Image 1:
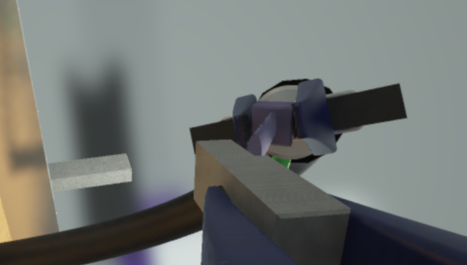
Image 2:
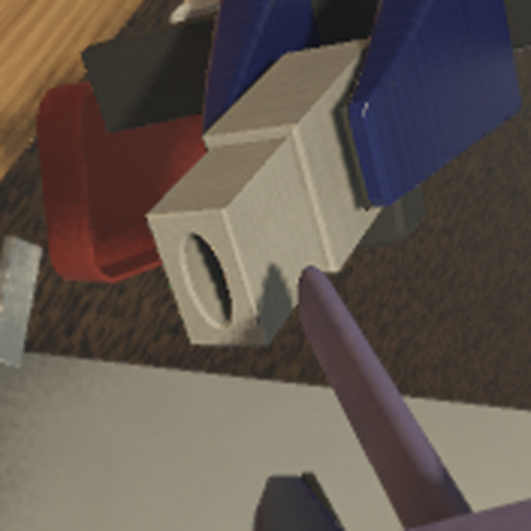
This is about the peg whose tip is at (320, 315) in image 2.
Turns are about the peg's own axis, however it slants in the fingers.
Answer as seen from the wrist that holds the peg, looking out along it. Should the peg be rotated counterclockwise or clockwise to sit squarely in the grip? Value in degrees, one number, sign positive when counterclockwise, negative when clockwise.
-16
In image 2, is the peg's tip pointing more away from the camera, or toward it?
away
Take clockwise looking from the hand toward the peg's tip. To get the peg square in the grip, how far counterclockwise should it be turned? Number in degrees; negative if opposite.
-16
